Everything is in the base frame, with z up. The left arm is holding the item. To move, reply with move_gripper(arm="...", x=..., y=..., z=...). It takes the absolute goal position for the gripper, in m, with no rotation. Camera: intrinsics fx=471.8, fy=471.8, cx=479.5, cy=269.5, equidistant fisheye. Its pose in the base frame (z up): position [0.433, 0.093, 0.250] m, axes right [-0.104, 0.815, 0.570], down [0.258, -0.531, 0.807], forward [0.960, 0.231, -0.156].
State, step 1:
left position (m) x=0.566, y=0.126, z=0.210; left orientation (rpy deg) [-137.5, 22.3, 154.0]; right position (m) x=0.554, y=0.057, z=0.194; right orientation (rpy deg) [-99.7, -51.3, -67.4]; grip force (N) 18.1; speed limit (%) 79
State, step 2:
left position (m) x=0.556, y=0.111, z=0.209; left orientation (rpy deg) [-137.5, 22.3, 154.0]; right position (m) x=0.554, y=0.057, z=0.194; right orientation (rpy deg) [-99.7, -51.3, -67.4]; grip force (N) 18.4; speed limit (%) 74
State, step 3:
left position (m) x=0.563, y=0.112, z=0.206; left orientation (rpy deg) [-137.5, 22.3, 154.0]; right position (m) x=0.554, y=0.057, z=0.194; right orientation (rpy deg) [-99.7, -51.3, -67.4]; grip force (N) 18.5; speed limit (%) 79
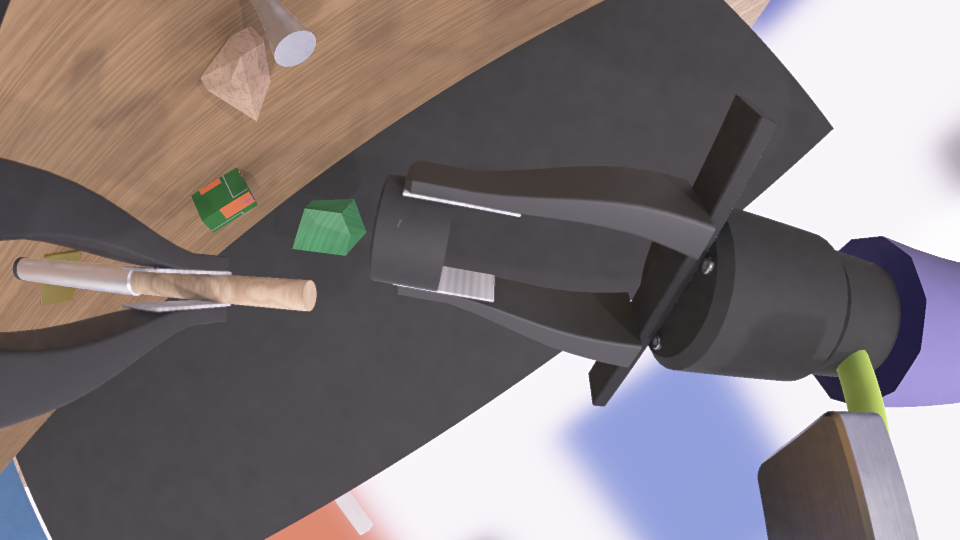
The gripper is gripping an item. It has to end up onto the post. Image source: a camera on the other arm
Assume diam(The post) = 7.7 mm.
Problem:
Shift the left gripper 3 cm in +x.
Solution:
move_gripper(arm="left", x=0.593, y=0.112, z=0.206)
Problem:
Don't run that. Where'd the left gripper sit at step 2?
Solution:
x=0.556, y=0.111, z=0.209
